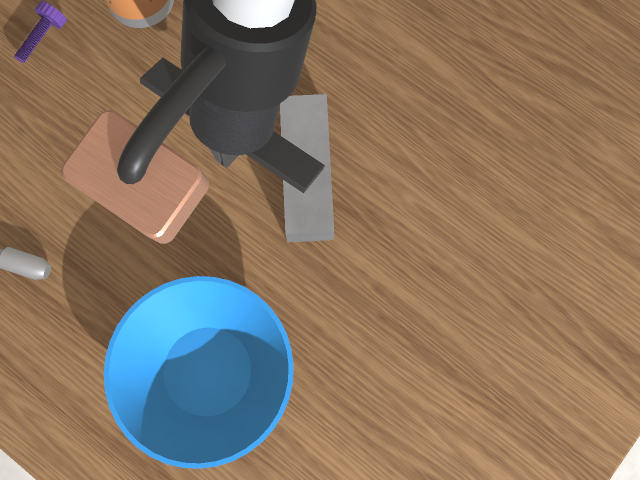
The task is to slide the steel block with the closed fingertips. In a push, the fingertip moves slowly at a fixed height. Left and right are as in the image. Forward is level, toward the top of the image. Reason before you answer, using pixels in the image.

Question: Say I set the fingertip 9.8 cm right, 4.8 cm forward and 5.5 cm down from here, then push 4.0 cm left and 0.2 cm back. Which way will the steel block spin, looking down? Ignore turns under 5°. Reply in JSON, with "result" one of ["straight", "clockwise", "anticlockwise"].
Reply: Center of mass: (306, 169)
Path: (359, 123) to (308, 125)
Looking along the push, its line passes 3.7 cm right of the center of mass.
Pushing on the right turns it counterclockwise.
Answer: {"result": "anticlockwise"}
